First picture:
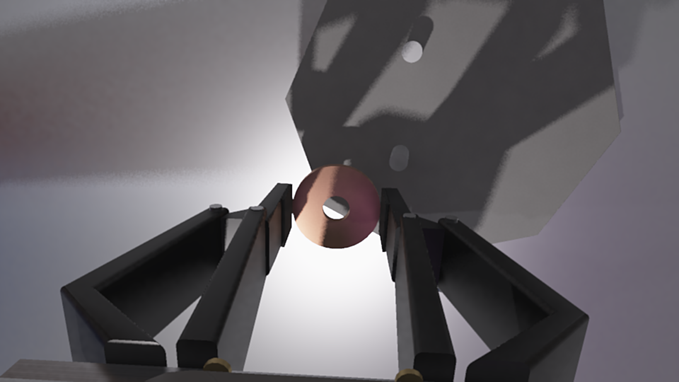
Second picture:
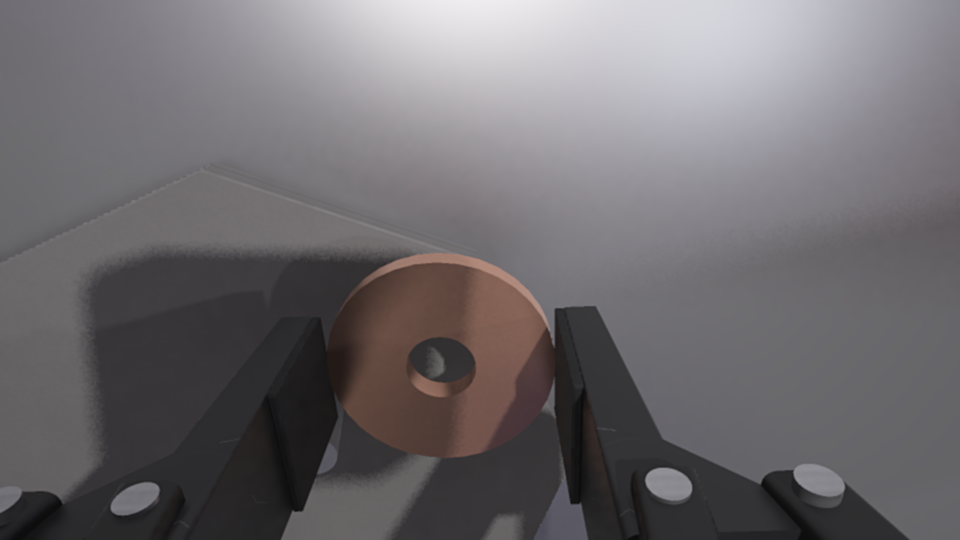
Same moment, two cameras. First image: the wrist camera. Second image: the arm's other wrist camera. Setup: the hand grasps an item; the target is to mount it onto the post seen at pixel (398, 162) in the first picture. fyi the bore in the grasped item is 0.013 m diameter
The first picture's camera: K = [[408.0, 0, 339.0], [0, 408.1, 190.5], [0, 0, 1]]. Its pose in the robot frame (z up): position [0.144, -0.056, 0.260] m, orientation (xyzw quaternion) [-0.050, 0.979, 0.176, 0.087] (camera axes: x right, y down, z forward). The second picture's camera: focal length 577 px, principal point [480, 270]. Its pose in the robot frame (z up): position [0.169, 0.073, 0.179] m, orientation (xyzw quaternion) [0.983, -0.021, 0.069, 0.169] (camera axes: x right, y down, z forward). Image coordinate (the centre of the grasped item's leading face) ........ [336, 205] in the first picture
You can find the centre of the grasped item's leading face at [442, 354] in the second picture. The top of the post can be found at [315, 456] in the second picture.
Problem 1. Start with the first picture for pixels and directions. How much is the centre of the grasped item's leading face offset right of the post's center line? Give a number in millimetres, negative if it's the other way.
-19.9
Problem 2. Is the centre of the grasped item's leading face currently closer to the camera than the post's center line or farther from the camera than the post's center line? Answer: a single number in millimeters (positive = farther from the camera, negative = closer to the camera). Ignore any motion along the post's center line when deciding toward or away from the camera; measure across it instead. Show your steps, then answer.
The first picture: leading end at [336, 205], post at [398, 162]
The second picture: leading end at [442, 354], post at [315, 456]
Let g be the gap along the axis, d the offset away from the first picture's camera, and s the offset to the right in the first picture
s ≈ -19.9 mm
In the first picture it looks 26.4 mm out along the axis: 0.28 g + 0.94 d + 0.18 s = 26.4
In the second picture it looks -21.1 mm out along the axis: 0.6 g - 0.8 d + 0.01 s = -21.1
Solving: g = 5.5 mm, d = 30.3 mm
Answer: +30.3
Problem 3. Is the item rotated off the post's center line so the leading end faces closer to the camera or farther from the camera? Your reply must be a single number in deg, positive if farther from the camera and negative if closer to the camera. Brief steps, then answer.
If it were straight, the item would be seen about 25° from end-on
It's seen about 19° from end-on
Its rear end leans 25 - 19 = 6° closer to the camera, so its leading end points farther from the camera
Answer: +6
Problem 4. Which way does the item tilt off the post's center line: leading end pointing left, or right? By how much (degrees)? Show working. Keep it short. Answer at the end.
Leading end at [336, 205]
10 mm back along its center line: [335, 212]
If it were straight, that would be at [332, 213]
The difference has a component of 2.8 px right
At about 2.15 px/mm, that's 2.8 / 2.15 = 1.3 mm
Its rear end leans asin(1.3 / 10) = 7° that way, so its leading end points left
Answer: 7° left
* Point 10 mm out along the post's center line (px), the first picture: [397, 168]
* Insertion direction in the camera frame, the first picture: [0.19, -0.34, 0.92]
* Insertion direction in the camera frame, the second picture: [-0.14, -0.33, 0.93]
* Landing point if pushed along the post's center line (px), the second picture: [440, 342]
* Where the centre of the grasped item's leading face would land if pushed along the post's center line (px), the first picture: [338, 202]
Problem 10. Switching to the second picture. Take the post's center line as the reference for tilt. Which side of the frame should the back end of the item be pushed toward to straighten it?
Right
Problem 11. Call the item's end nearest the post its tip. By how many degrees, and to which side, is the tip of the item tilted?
8° to the right
